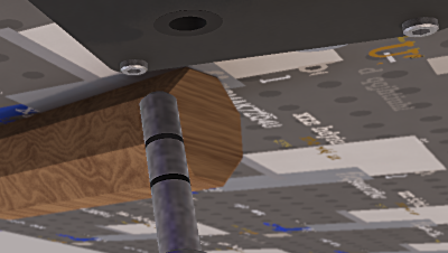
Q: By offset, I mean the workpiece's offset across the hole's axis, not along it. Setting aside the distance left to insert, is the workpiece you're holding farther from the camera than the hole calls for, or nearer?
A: Farther
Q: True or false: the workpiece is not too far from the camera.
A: False
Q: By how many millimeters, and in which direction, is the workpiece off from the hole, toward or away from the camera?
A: 1 mm away from the camera
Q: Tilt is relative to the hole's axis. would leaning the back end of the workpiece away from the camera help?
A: yes
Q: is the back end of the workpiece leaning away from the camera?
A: no
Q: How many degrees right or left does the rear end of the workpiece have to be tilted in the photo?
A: 6° left.
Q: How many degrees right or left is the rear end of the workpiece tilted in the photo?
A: 6° right.
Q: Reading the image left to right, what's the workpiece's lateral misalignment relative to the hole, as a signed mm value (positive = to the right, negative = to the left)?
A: -6 mm
